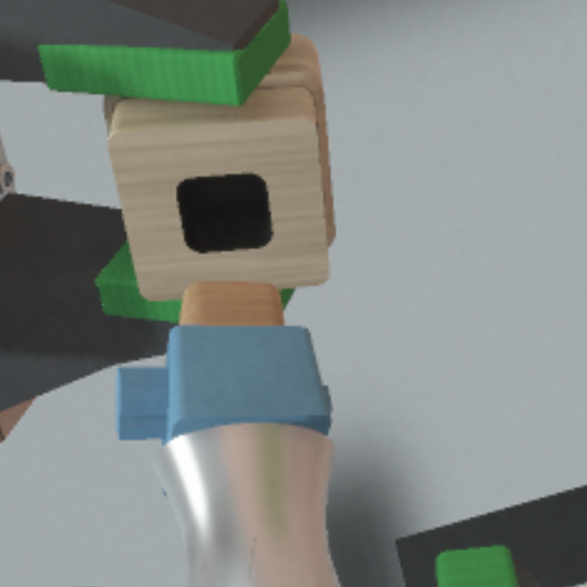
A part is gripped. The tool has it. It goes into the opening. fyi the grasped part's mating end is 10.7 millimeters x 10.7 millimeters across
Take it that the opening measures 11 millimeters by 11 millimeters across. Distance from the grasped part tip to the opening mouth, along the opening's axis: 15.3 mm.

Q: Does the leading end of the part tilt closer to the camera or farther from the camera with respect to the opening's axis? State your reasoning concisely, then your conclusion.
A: If it were straight, the part would be seen about 36° from end-on
It's seen about 48° from end-on
Its rear end leans 48 - 36 = 12° farther from the camera, so its leading end points closer to the camera
Final answer: Closer
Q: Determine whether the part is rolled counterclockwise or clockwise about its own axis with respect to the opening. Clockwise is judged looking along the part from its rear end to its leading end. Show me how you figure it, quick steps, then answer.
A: Across its leading end, its midline runs from (182, 311) to (272, 312)
Matched to the opening, that would run from (182, 318) to (272, 305)
So it's rolled about 14° clockwise
Final answer: Clockwise
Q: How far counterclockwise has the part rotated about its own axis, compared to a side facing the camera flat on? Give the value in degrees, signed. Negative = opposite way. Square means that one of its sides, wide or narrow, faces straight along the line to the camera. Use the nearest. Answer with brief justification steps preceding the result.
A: Across its leading end, its midline runs from (182, 311) to (272, 312)
Square to the camera, that would run from (182, 317) to (272, 306)
So it's rolled about 12° clockwise
Final answer: -12
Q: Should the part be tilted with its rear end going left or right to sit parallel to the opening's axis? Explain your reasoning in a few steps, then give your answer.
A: Leading end at (228, 312)
30 mm back along its center line: (257, 539)
If it were straight, that would be at (225, 504)
The difference has a component of 32.5 px right
At about 10.82 px/mm, that's 32.5 / 10.82 = 3.0 mm
Its rear end leans asin(3.0 / 30) = 6° that way, so its leading end points left
Final answer: Left
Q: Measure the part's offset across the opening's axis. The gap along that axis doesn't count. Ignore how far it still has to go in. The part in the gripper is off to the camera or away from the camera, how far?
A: Away from the camera, 3.9 mm.
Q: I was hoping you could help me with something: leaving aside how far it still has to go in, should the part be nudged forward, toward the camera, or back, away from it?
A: forward
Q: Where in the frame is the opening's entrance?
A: (225, 214)
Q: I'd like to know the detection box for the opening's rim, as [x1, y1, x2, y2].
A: [173, 171, 274, 255]
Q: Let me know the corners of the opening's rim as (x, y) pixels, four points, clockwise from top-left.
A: (173, 179), (265, 171), (274, 246), (187, 255)
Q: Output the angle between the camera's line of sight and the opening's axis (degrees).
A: 31°
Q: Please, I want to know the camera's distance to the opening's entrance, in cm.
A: 13.5 cm
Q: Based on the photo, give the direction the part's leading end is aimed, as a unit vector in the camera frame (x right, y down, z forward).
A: [-0.24, -0.73, 0.64]
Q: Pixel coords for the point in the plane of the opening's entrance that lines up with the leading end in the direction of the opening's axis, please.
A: (228, 240)
